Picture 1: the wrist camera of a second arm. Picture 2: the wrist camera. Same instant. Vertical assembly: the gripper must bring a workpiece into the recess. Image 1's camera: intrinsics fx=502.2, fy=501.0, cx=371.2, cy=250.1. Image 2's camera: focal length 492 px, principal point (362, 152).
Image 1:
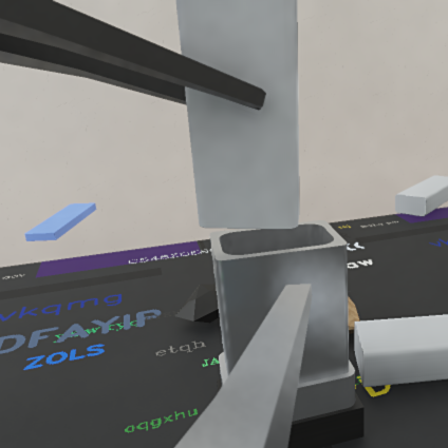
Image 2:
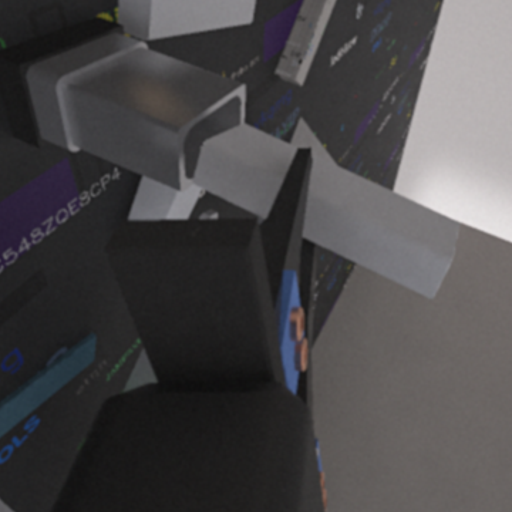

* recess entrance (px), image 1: (276, 238)
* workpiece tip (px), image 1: (251, 218)
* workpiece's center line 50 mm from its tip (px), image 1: (242, 46)
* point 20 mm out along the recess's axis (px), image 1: (272, 177)
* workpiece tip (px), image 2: (220, 152)
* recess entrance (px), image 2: (214, 136)
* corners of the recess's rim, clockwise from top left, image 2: (182, 132), (241, 90), (240, 138), (185, 185)
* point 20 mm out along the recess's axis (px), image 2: (262, 155)
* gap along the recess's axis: 7.4 mm
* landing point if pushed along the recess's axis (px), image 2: (202, 144)
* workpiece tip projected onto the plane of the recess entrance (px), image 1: (253, 240)
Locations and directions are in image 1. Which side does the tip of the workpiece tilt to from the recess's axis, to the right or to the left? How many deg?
left, 2 degrees
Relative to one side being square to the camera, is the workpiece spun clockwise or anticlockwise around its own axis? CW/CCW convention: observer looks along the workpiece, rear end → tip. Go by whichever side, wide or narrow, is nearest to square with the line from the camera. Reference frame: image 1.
clockwise
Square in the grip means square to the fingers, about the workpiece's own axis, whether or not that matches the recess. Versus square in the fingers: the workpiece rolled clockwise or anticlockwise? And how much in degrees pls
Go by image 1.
clockwise, 16 degrees
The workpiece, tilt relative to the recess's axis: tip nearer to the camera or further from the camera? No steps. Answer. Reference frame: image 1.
further
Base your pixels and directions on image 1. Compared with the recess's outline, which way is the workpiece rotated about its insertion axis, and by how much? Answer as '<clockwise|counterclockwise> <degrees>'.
clockwise 16
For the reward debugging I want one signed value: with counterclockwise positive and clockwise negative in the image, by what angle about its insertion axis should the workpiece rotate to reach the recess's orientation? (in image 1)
16°
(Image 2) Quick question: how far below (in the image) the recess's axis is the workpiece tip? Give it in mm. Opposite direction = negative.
4.6
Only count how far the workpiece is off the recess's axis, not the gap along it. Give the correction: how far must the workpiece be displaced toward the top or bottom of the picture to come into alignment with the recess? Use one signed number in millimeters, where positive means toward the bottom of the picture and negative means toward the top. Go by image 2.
-4.6 mm
